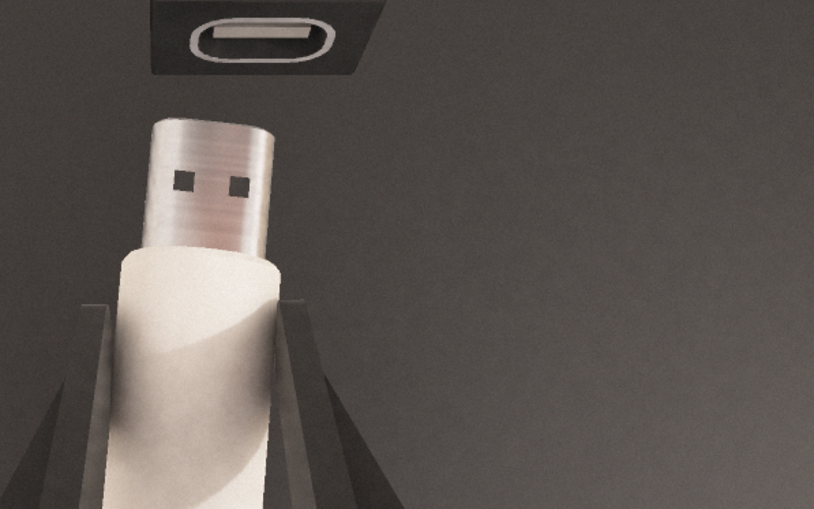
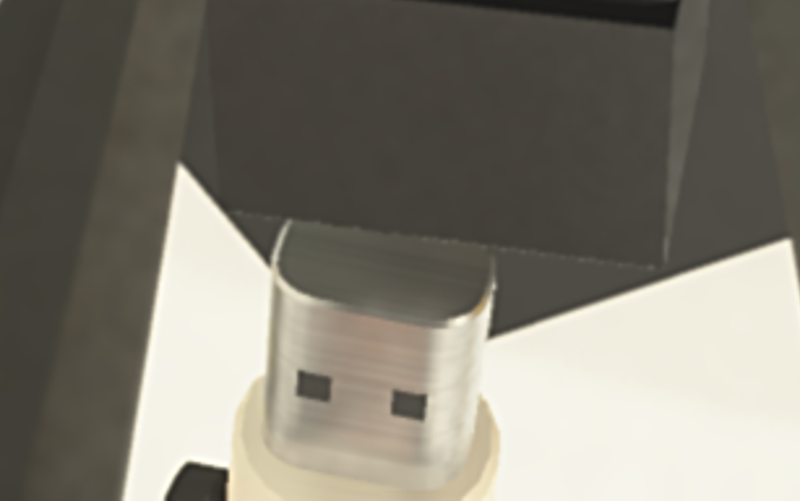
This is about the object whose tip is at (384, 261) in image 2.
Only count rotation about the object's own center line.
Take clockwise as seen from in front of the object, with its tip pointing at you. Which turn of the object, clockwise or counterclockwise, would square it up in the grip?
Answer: Clockwise
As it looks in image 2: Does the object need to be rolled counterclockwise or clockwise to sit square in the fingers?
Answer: Clockwise
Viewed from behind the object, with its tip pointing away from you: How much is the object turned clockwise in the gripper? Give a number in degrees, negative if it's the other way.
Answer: 5
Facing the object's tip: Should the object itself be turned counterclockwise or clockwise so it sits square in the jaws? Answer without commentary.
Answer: Clockwise
